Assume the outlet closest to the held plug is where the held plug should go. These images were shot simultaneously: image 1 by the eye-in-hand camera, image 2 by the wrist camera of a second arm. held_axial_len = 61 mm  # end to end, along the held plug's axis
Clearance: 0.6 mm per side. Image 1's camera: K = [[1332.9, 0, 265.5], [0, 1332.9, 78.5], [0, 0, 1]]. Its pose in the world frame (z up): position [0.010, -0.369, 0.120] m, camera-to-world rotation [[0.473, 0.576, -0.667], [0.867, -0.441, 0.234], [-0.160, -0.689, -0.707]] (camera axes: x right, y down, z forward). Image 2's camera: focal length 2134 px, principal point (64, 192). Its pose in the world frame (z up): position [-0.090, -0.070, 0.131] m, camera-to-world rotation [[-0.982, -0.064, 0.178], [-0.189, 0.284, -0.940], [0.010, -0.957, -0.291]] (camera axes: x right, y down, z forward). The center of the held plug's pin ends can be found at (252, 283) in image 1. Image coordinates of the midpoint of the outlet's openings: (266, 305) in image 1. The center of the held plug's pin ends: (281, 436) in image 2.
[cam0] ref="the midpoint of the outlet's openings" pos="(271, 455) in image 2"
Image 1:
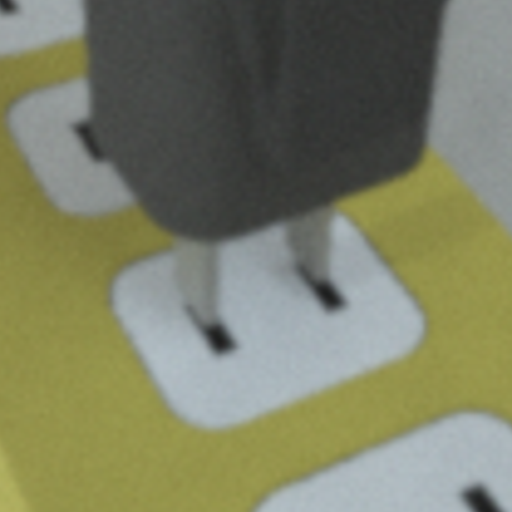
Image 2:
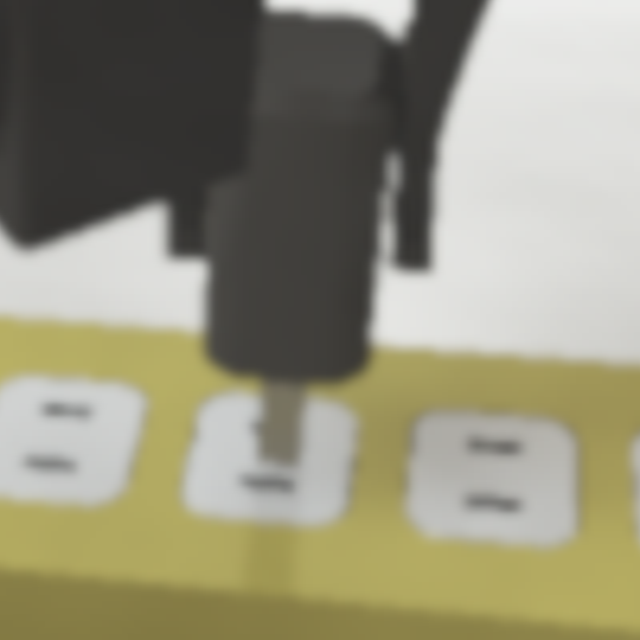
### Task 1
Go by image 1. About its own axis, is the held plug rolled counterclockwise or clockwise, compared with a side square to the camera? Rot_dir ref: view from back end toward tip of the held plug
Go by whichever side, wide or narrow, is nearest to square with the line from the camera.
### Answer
counterclockwise
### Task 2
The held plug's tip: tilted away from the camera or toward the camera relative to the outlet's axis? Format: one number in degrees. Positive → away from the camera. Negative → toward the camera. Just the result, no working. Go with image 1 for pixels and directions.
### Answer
-1.9
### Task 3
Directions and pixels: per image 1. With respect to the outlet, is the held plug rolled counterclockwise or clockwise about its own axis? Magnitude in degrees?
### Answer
counterclockwise, 1.8°
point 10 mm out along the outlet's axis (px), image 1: (272, 236)
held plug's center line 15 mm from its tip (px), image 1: (256, 171)
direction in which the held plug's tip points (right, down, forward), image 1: [-0.03, 0.80, 0.60]
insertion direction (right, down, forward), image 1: [-0.05, 0.77, 0.63]
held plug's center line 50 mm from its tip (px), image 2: (303, 125)
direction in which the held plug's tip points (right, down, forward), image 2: [0.00, 0.86, 0.51]
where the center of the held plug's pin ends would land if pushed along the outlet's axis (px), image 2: (281, 451)
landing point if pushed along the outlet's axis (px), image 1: (251, 300)
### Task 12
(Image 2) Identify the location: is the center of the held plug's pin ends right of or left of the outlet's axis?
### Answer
right
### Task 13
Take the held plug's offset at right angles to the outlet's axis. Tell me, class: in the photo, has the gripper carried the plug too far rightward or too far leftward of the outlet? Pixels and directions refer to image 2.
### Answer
It has carried it too far rightward.
